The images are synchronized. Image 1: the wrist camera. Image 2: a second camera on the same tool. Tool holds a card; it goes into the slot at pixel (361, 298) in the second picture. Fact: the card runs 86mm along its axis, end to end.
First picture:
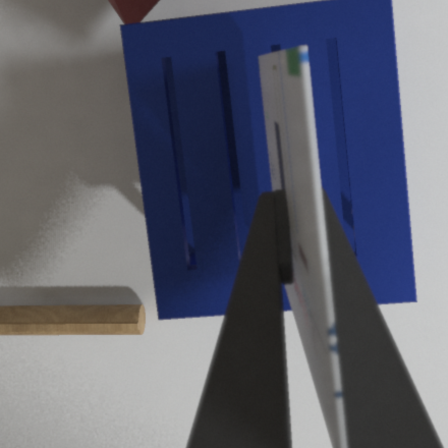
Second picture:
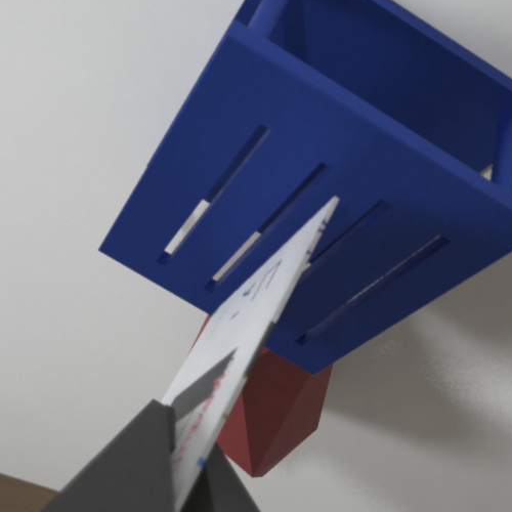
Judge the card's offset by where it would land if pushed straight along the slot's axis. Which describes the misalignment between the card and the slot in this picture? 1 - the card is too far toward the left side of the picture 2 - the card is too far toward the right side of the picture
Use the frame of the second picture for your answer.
1
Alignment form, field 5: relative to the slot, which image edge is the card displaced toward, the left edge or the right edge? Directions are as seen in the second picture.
Left edge
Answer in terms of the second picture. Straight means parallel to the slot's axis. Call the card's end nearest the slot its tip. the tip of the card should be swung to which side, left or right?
left
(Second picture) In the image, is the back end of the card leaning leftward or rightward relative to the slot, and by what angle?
Leftward, 7°
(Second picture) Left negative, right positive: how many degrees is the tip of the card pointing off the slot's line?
7°
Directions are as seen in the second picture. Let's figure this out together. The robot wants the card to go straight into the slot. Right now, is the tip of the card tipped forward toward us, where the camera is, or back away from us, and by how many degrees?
Back away from us, 2 degrees.
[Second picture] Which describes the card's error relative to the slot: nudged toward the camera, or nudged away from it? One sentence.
It's nudged toward the camera.
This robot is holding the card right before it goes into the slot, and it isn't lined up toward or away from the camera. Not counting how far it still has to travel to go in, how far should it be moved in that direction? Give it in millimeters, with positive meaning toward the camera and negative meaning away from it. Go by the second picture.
-10.3 mm
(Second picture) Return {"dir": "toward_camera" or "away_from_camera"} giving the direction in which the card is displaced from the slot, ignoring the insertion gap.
{"dir": "toward_camera"}
